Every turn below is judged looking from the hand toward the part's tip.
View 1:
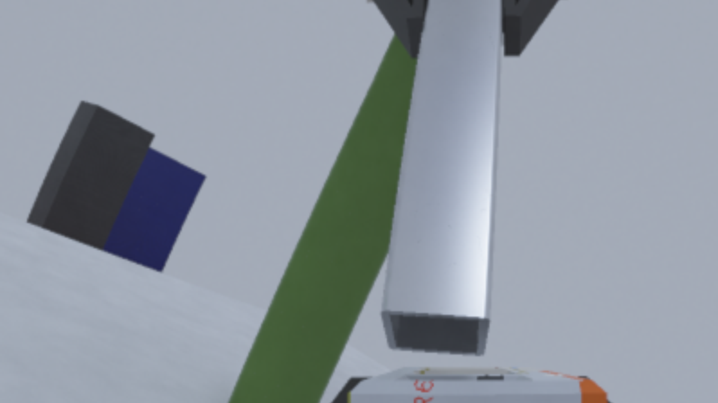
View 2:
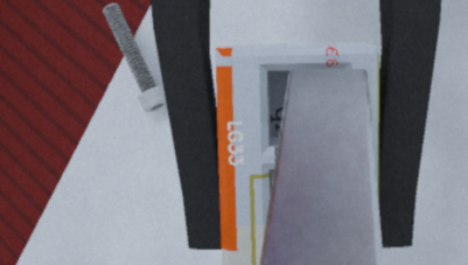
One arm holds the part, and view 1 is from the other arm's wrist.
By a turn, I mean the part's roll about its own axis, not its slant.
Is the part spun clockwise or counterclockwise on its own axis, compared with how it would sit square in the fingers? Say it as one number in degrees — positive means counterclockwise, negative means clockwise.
3
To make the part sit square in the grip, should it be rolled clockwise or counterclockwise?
Clockwise
